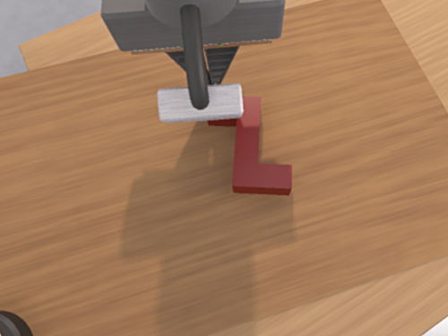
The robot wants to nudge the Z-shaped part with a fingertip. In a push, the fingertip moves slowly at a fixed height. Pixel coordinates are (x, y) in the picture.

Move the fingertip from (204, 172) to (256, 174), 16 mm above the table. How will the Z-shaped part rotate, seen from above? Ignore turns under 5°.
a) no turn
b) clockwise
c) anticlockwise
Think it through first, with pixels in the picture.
In the picture, it goes mostly right.
The center of mass is at (247, 144).
The push's line passes below the center of mass.
Pushing right, below the center of mass, turns it counterclockwise.
Answer: c
